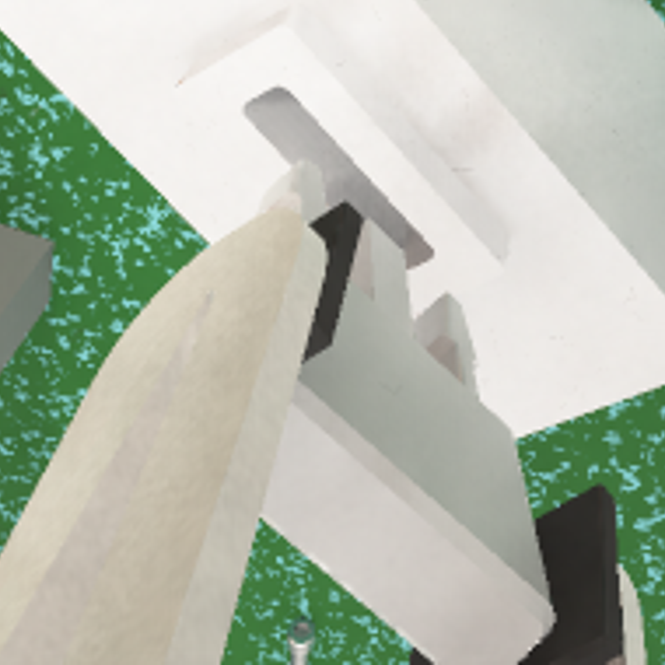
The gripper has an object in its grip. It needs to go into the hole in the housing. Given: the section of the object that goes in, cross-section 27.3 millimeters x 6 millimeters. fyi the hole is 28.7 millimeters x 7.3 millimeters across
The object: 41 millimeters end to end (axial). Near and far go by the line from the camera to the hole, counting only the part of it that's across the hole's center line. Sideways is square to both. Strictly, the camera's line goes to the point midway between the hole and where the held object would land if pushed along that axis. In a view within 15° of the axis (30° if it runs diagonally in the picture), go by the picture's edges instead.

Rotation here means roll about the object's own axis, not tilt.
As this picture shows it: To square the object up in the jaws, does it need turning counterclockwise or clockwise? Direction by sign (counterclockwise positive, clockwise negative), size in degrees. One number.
-4
